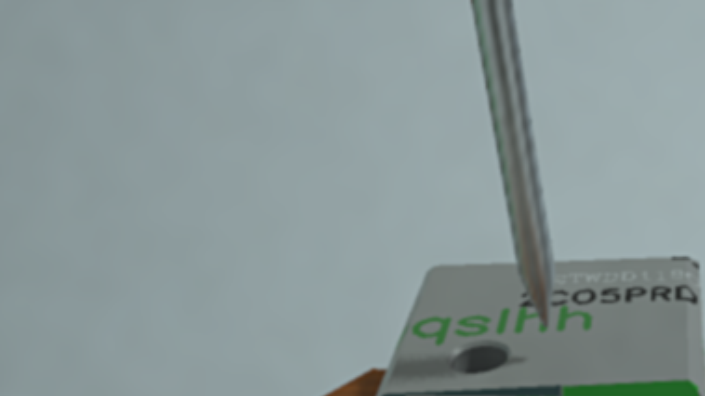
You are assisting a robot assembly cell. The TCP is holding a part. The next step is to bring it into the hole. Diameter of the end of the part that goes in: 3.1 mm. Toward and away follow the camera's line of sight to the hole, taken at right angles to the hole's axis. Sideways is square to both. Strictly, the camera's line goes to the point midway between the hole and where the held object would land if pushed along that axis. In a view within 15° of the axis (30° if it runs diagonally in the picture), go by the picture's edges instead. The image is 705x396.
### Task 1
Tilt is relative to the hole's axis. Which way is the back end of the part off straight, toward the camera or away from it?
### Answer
Away from the camera, by 19°.
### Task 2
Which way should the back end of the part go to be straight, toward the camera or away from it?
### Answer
Toward the camera, by 19°.
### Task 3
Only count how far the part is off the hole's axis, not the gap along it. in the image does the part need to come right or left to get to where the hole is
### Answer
left
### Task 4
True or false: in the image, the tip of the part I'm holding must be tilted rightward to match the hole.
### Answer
True
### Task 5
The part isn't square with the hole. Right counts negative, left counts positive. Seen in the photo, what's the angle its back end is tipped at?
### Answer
-2°
